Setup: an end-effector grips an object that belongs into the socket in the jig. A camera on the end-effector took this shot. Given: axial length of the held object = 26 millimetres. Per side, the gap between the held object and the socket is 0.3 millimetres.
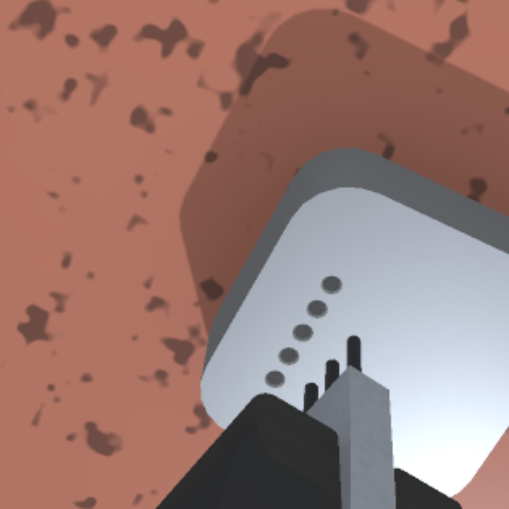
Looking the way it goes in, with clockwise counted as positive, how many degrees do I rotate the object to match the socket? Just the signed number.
-9
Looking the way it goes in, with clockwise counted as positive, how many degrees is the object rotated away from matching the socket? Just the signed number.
+9
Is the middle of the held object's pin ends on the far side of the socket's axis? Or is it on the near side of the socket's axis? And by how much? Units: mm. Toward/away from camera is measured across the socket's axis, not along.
2.8 mm to the near side
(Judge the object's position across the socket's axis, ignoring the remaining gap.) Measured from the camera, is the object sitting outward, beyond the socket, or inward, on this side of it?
Inward
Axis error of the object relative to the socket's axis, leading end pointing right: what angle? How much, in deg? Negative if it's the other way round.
1
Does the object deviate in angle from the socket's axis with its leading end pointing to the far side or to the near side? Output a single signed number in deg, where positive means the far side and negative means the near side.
-1
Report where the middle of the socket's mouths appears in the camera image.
[302, 332]
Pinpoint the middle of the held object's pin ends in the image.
[311, 388]
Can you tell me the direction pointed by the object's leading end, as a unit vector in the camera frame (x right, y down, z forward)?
[0.01, -0.35, 0.94]
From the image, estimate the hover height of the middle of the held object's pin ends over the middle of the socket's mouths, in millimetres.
13.4
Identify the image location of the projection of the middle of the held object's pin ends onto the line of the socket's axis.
[300, 410]
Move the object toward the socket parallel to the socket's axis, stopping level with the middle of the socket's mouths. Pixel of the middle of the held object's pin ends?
[313, 312]
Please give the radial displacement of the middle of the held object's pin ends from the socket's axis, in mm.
3.0
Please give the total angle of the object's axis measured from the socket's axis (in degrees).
1
